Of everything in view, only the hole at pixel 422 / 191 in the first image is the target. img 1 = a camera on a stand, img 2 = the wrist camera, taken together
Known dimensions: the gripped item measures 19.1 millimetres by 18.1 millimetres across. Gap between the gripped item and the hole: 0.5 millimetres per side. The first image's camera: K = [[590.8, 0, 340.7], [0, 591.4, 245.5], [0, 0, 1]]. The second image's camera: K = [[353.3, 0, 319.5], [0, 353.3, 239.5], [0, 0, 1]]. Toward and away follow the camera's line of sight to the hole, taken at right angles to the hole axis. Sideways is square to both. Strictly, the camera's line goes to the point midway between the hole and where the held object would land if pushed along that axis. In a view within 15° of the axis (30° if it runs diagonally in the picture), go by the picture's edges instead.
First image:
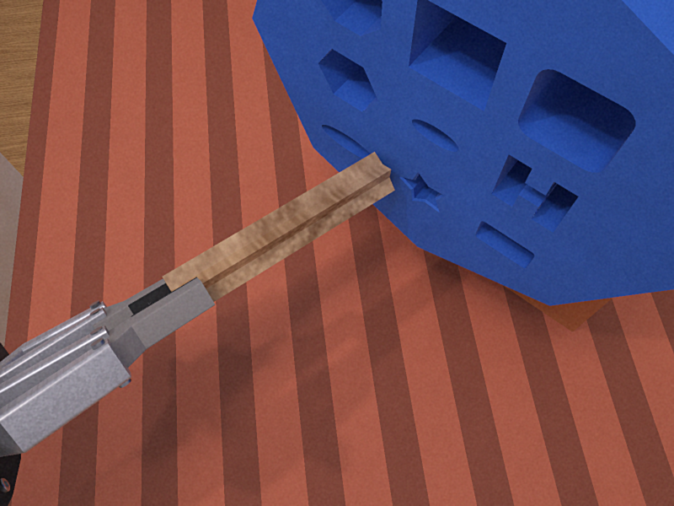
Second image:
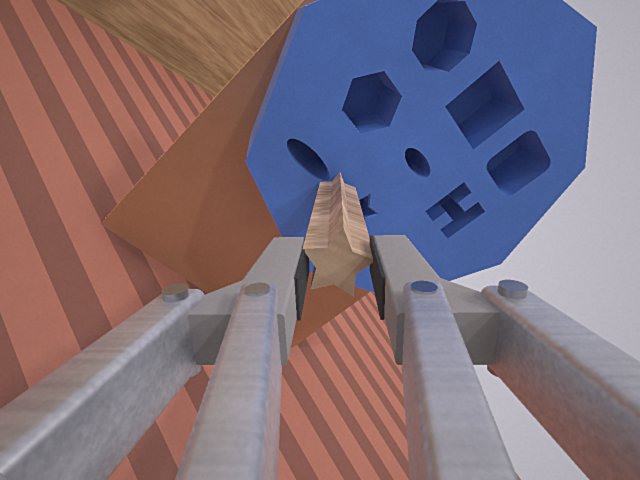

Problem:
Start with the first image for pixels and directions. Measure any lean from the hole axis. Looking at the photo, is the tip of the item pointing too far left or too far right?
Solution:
It's pointing too far right.

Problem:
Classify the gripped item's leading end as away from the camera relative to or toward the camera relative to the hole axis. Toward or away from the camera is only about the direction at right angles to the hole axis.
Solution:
Away

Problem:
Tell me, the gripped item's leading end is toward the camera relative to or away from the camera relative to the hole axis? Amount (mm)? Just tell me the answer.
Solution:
5.3 mm away

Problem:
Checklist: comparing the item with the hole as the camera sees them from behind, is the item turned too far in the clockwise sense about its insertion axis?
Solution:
No

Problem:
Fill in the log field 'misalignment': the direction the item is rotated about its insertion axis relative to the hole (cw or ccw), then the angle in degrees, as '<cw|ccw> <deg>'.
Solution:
ccw 21.1
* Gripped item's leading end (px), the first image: [381, 171]
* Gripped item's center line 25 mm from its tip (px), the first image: [335, 199]
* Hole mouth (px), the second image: [358, 211]
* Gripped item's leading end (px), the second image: [336, 190]
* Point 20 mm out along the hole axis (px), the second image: [365, 229]
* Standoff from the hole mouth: 2.8 mm
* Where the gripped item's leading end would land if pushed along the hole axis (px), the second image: [336, 188]
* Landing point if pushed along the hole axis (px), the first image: [385, 167]
